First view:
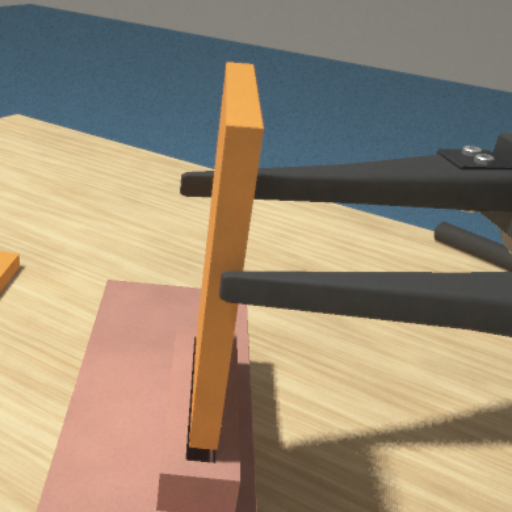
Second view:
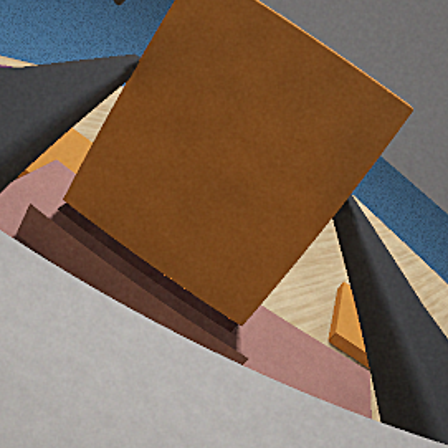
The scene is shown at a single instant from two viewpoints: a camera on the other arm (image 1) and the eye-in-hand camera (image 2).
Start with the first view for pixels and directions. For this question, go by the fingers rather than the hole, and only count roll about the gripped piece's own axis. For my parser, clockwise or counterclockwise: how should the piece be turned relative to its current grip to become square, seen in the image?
counterclockwise
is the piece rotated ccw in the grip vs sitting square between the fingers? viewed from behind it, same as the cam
no
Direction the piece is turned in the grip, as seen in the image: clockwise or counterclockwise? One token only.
clockwise
